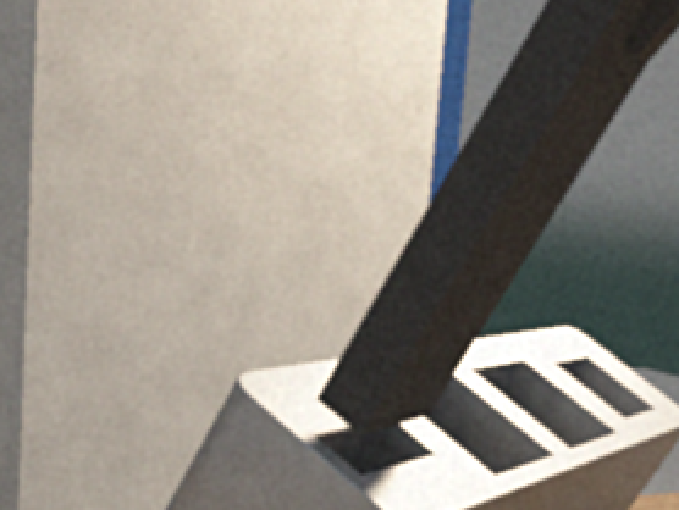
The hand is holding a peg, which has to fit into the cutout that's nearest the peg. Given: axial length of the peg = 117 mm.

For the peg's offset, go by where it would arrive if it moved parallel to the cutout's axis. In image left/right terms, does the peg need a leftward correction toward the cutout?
No
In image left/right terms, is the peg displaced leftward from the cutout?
Yes
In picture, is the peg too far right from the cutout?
No
